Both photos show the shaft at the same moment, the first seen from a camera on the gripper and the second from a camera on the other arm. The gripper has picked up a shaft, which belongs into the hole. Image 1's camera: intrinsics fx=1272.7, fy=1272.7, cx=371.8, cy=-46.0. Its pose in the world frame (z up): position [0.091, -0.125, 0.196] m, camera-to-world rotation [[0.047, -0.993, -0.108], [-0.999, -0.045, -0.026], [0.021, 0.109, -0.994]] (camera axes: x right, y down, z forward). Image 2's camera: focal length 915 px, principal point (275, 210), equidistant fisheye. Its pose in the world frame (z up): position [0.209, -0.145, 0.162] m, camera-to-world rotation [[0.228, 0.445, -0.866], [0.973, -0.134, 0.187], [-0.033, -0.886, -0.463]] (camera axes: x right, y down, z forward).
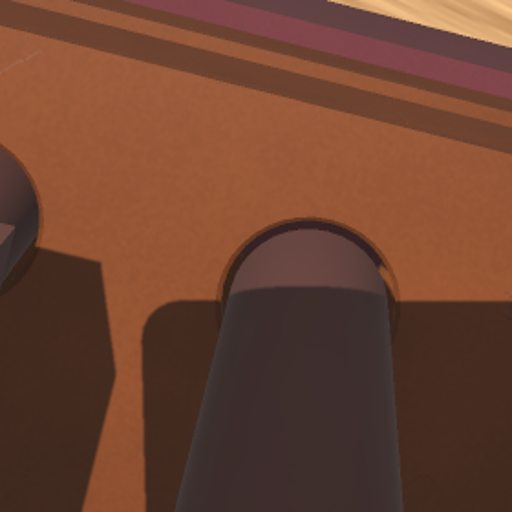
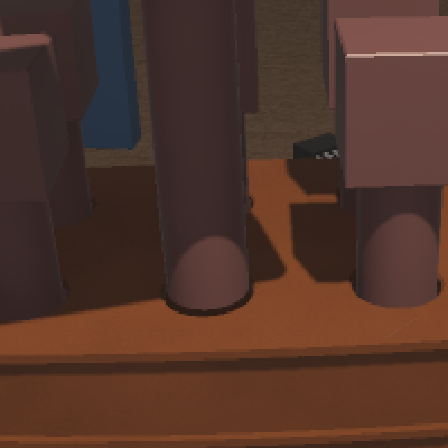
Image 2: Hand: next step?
It's lined up and straight, so push it straight in.

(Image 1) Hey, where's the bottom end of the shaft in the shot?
(308, 306)

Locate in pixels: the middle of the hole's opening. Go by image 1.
(308, 307)

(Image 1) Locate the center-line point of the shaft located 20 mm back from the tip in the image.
(301, 380)

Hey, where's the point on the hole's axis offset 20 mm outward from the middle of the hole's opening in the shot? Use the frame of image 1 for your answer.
(302, 381)

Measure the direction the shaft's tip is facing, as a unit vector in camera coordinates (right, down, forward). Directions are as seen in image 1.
[-0.02, -0.11, 0.99]

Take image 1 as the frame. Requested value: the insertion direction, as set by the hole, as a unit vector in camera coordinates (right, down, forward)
[-0.02, -0.11, 0.99]

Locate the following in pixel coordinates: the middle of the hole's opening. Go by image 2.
(207, 289)

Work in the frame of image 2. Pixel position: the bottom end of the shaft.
(207, 286)

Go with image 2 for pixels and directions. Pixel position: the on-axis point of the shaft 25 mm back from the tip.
(200, 188)

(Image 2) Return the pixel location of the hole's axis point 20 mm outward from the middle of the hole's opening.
(201, 212)

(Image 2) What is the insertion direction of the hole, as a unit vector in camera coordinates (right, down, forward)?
[0.03, 0.89, 0.46]

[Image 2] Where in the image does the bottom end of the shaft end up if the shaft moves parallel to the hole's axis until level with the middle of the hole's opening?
(208, 290)

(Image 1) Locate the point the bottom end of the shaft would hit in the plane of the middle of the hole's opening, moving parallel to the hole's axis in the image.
(308, 302)
